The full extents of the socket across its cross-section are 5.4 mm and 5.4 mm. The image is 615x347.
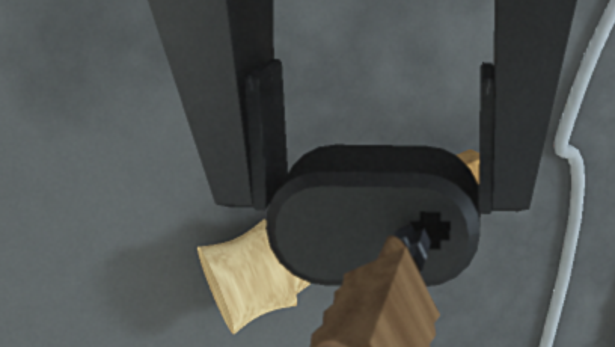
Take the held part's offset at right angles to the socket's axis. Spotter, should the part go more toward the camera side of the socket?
Yes
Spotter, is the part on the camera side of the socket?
No
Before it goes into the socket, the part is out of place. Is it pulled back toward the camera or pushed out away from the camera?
Pushed out
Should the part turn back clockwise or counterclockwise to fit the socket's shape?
clockwise
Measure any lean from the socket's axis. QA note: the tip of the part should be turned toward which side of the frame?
Left
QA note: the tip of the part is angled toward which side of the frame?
Right
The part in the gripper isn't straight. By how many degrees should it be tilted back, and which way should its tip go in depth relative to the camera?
4.0°, tip toward the camera
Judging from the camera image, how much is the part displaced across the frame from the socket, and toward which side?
2.2 mm toward the left
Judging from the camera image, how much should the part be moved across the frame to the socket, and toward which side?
2.2 mm toward the right
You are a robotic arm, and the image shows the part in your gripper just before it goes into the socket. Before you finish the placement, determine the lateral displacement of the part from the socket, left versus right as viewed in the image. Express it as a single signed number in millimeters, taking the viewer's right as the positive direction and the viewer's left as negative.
-2.2 mm
